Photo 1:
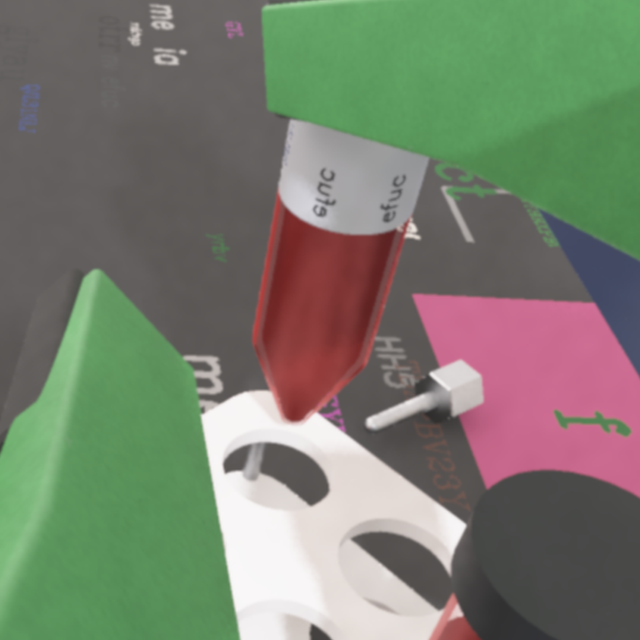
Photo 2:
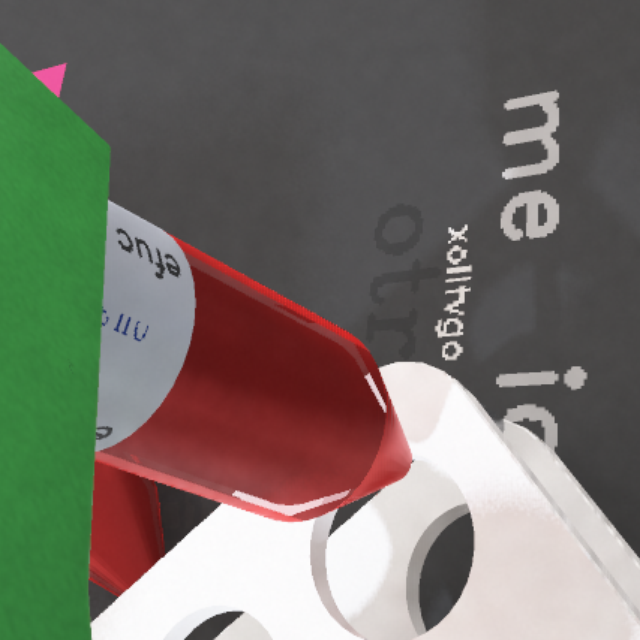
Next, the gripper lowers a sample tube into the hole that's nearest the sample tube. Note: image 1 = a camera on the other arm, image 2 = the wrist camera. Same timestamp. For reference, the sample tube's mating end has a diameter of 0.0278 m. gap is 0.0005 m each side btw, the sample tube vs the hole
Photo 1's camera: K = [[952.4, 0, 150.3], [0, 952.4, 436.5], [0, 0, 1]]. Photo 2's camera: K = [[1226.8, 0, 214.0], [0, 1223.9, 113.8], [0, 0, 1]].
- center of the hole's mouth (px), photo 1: [278, 467]
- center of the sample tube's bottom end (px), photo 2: [392, 459]
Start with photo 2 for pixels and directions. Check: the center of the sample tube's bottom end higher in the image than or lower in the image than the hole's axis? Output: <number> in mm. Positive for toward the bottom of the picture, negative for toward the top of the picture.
-11.6
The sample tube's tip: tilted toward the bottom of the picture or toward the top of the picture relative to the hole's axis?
up
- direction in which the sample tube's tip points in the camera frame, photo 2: [0.61, 0.41, 0.67]
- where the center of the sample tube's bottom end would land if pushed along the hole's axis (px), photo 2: [416, 473]
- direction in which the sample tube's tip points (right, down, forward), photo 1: [-0.05, 0.68, 0.73]
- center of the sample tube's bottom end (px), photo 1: [293, 416]
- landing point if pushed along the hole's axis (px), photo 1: [287, 438]
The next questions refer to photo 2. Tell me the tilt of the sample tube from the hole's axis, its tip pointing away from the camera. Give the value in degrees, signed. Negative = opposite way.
-1
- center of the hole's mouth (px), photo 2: [388, 544]
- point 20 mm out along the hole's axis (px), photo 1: [293, 410]
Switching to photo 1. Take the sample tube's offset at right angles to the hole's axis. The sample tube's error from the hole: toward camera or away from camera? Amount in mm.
Away from camera, 11.6 mm.
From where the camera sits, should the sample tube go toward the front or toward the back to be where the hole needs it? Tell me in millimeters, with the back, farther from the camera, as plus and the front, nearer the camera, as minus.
-11.6 mm
